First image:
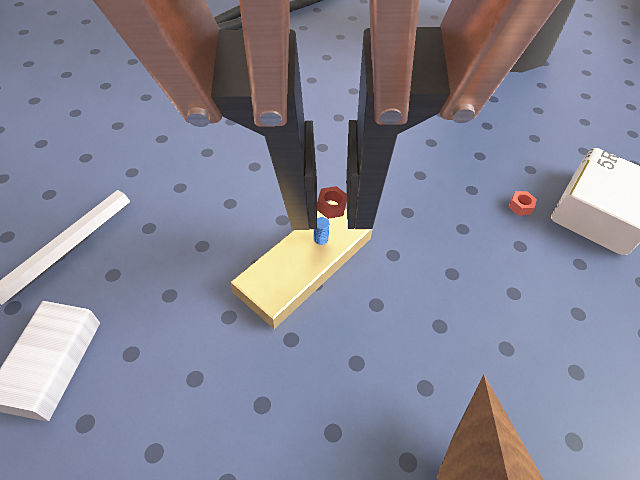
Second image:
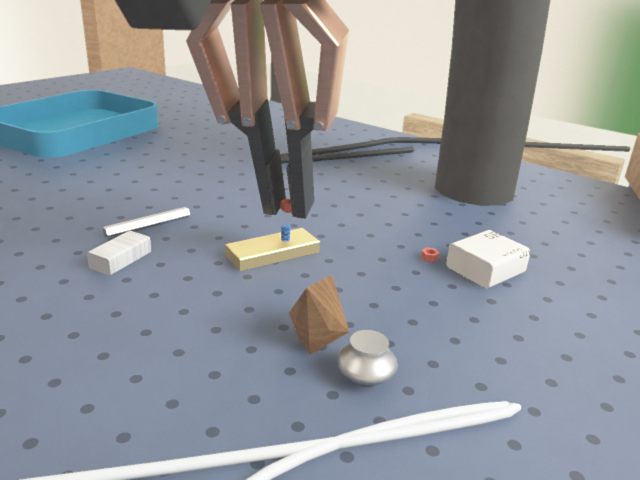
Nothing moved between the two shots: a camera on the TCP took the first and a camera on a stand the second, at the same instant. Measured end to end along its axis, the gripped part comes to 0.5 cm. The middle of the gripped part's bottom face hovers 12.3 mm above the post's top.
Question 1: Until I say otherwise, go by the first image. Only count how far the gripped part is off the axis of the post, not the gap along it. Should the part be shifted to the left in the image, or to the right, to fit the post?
It should be shifted to the left.
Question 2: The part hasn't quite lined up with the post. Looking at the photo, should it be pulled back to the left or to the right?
It should be pulled back to the left.
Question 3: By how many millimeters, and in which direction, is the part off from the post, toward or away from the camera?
2.9 mm toward the camera
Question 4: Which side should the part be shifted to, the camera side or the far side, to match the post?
The far side, 2.9 mm.
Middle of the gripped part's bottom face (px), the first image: [331, 207]
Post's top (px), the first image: [321, 222]
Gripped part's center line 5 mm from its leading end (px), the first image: [333, 197]
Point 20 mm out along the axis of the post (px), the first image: [324, 185]
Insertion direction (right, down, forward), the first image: [-0.05, 0.60, 0.80]
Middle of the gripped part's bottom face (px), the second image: [289, 209]
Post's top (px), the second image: [286, 225]
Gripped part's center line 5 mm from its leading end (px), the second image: [289, 202]
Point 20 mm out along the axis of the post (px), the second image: [286, 195]
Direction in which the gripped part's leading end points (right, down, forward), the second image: [-0.13, 0.88, 0.46]
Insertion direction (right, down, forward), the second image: [-0.05, 0.90, 0.44]
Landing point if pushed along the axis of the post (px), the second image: [288, 227]
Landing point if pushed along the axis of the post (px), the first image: [329, 229]
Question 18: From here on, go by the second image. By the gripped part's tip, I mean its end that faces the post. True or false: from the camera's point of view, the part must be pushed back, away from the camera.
True
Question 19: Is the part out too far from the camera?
No
